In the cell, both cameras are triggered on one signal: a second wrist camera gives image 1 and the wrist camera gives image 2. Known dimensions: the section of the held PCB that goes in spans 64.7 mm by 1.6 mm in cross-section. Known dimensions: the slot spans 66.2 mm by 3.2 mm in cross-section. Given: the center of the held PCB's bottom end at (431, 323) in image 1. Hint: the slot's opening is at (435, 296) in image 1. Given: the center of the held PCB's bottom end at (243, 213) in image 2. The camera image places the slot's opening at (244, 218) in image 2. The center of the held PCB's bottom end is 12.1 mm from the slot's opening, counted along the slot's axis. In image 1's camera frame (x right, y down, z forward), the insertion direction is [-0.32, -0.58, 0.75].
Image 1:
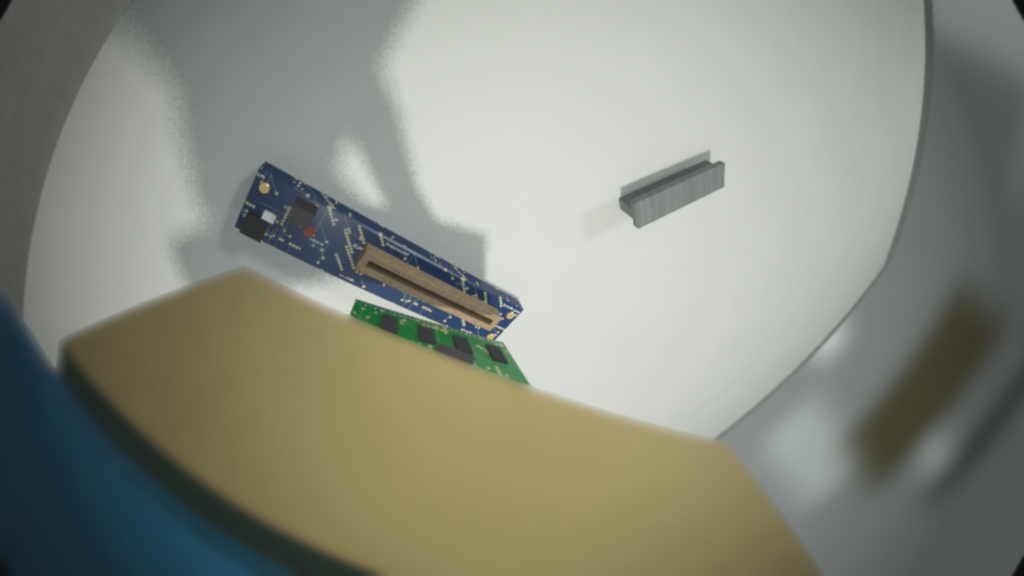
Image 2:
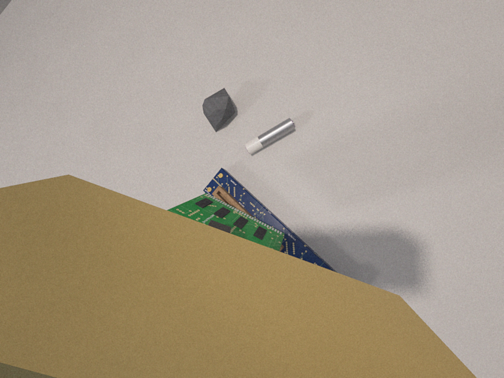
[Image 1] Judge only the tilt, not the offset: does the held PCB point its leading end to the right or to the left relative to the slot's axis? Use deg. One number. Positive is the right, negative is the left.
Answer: 0

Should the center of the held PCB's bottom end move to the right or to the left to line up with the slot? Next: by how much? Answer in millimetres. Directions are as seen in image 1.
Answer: Right, 4 mm

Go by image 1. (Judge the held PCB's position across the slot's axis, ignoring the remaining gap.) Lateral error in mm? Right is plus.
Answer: -4 mm

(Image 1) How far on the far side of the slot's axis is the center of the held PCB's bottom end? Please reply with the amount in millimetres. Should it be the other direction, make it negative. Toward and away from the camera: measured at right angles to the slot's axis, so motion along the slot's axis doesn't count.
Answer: 4

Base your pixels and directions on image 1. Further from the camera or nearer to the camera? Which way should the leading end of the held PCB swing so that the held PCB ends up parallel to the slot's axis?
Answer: Nearer

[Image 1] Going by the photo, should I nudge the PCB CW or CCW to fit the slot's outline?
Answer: Nudge it 13° CW.

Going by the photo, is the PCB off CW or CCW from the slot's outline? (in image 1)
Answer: It's off 13° CCW.

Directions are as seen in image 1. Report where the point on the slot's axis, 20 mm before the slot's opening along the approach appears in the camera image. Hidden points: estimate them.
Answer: (443, 327)

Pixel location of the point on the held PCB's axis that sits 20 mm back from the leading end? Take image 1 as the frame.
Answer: (435, 344)

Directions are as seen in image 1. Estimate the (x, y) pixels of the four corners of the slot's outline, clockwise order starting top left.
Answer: (369, 260), (493, 320), (489, 325), (365, 266)

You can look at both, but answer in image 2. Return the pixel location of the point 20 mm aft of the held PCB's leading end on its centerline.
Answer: (233, 223)

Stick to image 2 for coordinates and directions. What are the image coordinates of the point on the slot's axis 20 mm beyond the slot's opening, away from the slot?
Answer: (234, 218)

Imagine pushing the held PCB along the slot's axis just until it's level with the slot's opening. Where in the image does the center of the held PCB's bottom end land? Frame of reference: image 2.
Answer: (249, 213)

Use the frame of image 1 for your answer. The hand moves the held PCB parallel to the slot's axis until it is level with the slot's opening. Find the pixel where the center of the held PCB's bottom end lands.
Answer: (427, 305)

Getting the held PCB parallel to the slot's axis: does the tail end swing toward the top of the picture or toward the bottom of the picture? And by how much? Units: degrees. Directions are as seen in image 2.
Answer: Up, 20°

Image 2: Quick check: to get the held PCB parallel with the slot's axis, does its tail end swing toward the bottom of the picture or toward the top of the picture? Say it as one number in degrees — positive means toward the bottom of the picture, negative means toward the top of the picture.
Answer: -20
